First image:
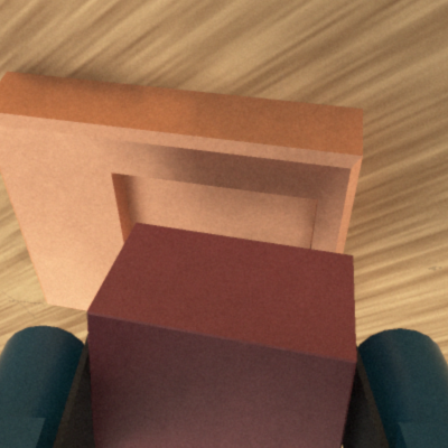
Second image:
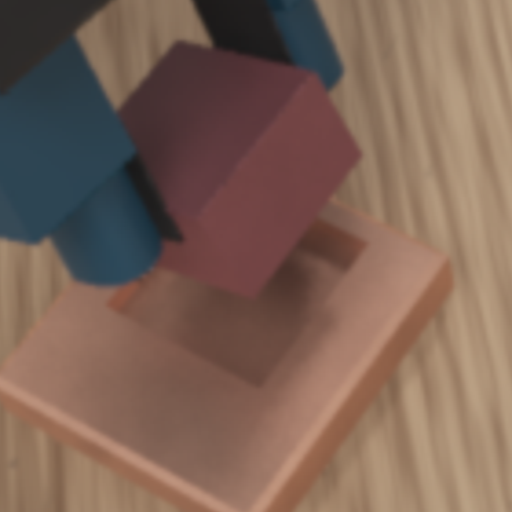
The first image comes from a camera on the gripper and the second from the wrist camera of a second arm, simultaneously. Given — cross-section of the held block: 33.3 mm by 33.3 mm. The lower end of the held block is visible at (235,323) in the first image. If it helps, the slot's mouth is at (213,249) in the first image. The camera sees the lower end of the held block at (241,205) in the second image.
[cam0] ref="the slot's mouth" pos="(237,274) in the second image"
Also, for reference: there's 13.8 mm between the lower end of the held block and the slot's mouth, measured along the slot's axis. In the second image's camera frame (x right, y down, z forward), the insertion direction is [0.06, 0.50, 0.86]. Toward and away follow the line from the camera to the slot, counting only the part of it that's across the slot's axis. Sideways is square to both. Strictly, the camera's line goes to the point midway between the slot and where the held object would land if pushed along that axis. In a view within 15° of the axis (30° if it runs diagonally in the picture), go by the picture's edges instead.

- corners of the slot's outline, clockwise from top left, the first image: (110,172), (318,200), (301,316), (132,288)
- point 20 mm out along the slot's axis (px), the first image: (189,353)
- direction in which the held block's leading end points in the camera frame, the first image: [0.21, -0.37, 0.90]
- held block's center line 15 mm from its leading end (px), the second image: (202,148)
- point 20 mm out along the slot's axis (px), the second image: (215,213)
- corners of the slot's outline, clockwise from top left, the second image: (217,167), (369,243), (260,389), (104,305)
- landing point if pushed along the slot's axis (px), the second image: (255,247)
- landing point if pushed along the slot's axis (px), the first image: (247,253)
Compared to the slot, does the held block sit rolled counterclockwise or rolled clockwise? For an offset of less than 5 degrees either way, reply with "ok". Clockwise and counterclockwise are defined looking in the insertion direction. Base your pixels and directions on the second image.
ok
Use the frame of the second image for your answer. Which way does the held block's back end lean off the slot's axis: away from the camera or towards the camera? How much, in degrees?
14 degrees away
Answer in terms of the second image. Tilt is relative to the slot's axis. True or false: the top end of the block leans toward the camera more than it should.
False
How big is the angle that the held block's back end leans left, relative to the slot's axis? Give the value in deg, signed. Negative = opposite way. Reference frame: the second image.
11
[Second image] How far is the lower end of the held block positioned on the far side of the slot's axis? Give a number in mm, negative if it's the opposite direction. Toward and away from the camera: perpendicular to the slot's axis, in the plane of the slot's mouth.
4.1
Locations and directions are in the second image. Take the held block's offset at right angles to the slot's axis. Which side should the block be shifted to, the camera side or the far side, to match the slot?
The camera side, 4.1 mm.
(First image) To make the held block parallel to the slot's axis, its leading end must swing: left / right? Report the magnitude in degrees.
3 degrees left
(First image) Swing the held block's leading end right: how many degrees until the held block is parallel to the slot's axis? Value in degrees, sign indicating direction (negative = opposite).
-3
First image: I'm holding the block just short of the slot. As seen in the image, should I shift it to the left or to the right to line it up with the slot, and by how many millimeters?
To the left, 6.1 mm
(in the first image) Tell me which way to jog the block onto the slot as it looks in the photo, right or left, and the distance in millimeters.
Left, 6.1 millimeters
